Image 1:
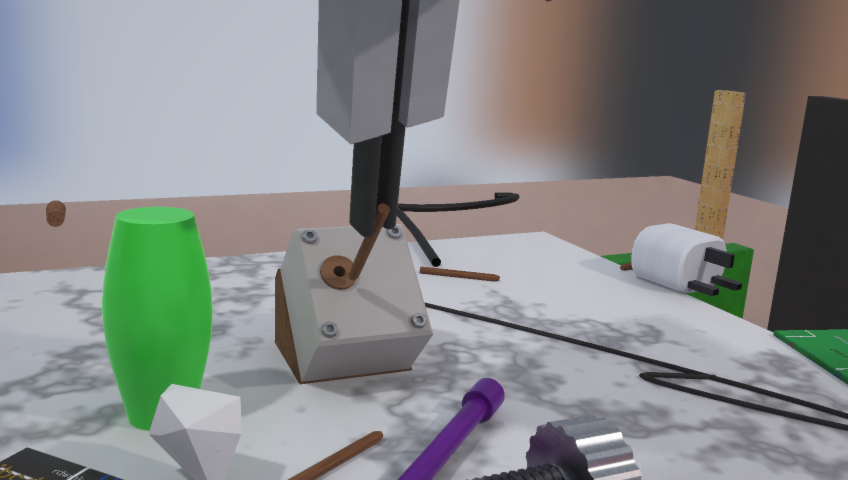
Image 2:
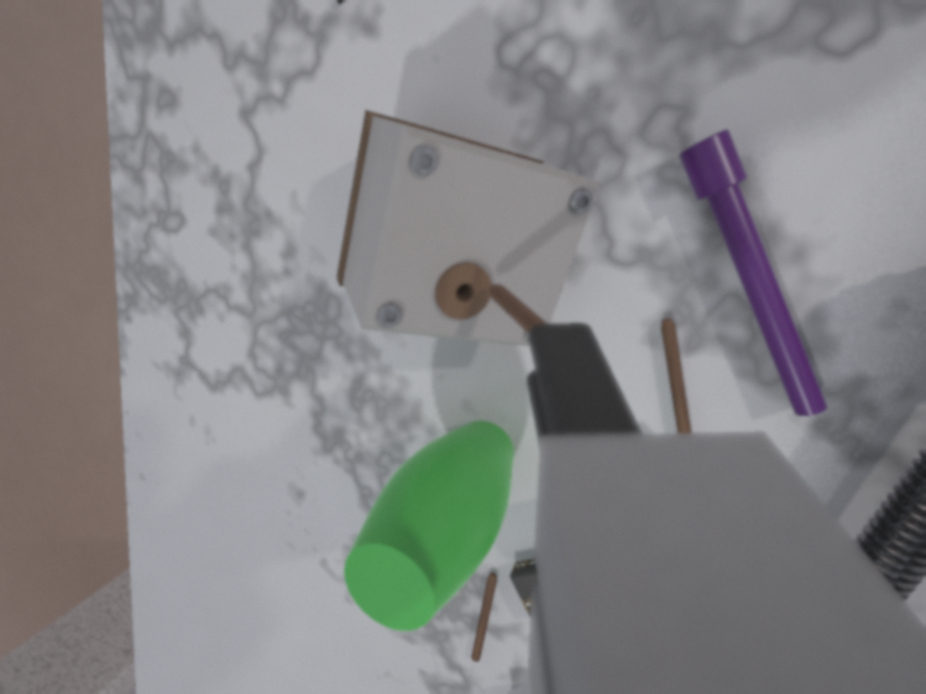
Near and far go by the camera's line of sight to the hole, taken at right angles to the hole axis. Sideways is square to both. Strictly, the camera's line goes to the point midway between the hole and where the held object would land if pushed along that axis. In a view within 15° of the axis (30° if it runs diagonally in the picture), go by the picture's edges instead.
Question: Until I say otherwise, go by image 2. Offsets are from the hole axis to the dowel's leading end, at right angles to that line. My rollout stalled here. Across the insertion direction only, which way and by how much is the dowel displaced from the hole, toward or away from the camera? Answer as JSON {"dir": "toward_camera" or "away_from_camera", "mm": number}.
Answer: {"dir": "away_from_camera", "mm": 2.9}

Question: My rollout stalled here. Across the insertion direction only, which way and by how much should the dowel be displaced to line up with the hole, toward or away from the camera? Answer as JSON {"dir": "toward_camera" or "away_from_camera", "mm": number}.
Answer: {"dir": "toward_camera", "mm": 2.9}

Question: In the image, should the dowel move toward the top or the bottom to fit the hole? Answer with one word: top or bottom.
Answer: bottom

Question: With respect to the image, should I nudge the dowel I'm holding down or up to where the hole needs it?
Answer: down
